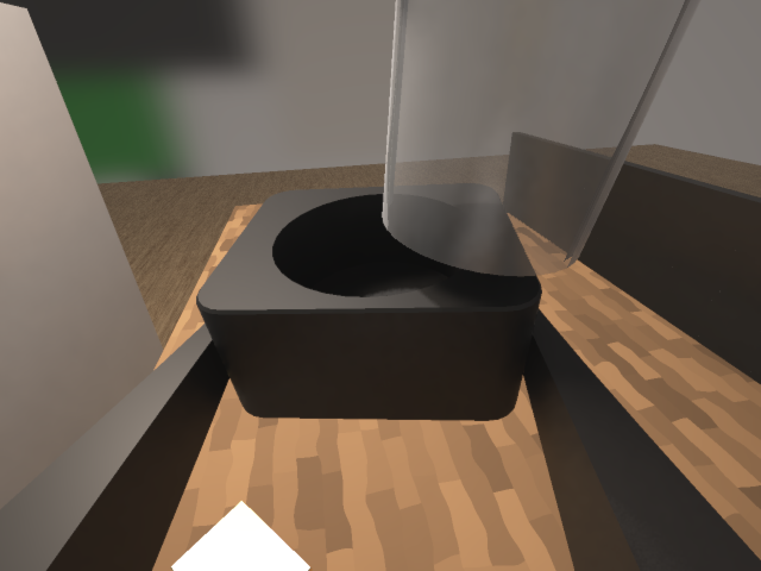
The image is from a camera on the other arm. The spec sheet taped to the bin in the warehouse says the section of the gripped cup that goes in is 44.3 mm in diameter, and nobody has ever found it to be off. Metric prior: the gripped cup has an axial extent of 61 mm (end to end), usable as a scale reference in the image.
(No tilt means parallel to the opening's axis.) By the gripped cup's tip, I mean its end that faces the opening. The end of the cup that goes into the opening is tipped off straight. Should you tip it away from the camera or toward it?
away
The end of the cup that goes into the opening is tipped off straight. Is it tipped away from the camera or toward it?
toward
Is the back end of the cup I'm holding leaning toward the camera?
No.
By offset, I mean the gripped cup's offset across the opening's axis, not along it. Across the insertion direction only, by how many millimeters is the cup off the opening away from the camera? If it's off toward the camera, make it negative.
-3 mm
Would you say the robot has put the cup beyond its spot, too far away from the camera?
No
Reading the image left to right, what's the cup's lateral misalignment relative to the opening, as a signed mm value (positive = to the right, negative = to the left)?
+24 mm
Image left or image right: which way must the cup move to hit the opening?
Image left
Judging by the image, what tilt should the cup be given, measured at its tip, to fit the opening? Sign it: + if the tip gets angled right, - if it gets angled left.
9°
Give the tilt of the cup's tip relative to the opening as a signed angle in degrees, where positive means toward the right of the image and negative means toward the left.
-9°
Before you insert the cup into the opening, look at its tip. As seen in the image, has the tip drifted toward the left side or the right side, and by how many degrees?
The left side, 9 degrees
